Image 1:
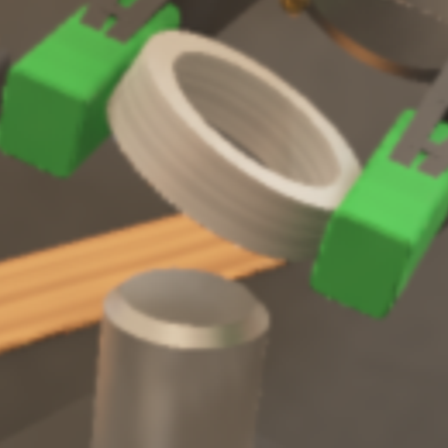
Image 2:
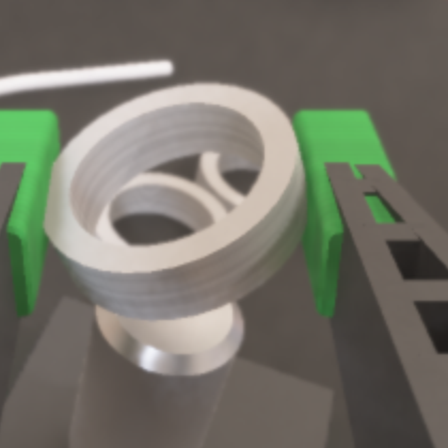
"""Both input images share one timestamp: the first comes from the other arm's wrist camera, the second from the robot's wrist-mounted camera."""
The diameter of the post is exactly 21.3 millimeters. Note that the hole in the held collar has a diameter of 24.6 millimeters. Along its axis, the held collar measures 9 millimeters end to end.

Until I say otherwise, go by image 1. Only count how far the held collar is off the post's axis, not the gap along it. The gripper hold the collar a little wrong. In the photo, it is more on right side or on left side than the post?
Right side

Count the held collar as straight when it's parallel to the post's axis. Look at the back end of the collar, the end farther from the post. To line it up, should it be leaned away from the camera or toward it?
Away

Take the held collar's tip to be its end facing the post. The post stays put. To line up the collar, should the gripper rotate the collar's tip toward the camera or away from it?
Rotate the tip 5° toward the camera.

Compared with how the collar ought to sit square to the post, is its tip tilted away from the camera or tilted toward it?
Away from the camera

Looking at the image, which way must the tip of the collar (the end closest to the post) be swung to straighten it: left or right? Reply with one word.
right

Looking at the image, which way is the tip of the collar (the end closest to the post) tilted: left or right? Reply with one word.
left
